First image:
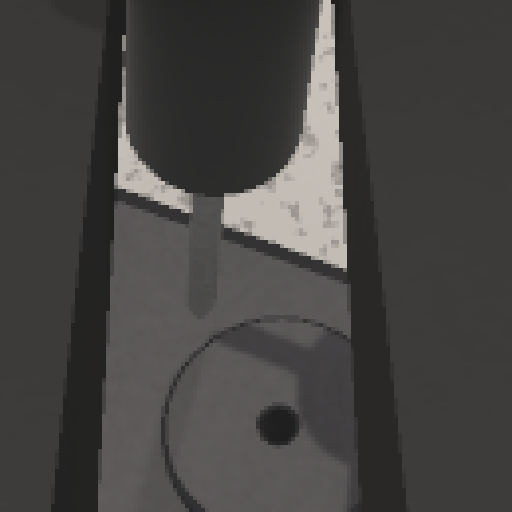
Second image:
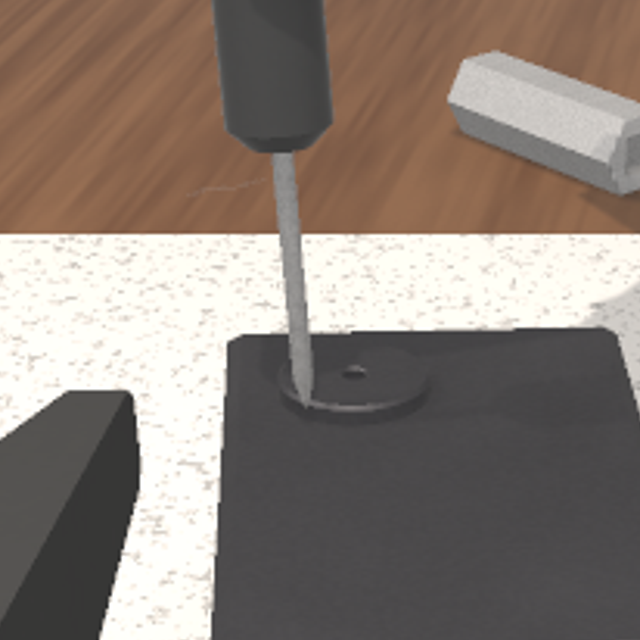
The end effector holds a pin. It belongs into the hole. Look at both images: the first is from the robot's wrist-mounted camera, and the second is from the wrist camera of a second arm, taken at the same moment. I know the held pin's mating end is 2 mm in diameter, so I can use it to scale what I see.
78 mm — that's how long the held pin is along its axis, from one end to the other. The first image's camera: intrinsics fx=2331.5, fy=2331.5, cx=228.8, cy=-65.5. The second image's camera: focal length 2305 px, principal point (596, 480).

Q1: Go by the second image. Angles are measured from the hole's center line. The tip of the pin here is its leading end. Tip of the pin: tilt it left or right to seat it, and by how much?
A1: Left by 3°
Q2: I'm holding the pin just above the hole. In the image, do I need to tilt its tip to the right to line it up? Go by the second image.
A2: No
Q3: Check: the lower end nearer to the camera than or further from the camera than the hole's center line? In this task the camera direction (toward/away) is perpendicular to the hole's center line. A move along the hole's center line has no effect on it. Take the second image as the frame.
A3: Nearer
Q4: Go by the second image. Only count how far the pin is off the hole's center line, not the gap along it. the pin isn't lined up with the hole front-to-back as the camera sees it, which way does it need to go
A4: back, away from the camera
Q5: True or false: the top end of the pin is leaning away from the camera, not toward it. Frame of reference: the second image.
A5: True
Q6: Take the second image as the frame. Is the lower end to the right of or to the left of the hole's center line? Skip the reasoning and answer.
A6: Left
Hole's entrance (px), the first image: (278, 424)
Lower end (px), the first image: (198, 318)
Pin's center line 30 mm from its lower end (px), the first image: (215, 101)
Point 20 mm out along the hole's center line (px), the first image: (260, 304)
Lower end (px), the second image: (306, 407)
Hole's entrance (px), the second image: (354, 373)
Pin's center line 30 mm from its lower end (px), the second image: (277, 106)
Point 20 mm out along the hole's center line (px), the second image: (350, 187)
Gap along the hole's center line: 0 mm
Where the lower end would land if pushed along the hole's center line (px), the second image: (306, 408)
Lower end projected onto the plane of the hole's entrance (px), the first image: (199, 319)
